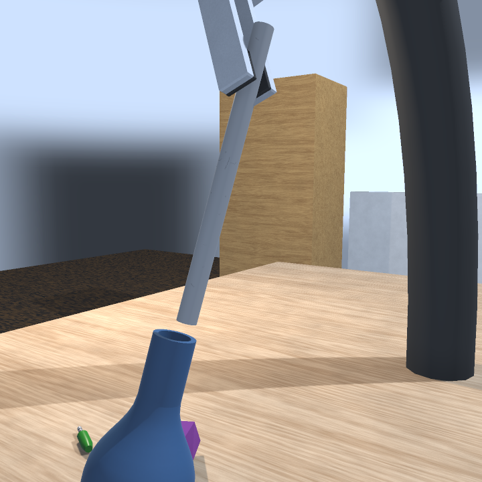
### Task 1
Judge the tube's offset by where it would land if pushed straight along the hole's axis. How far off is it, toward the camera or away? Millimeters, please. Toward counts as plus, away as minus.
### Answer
+3.9 mm

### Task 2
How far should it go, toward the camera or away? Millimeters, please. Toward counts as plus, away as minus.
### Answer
-3.9 mm

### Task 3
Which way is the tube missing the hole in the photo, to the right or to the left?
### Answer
It's missing it to the right.

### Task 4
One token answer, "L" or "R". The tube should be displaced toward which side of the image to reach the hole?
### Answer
L
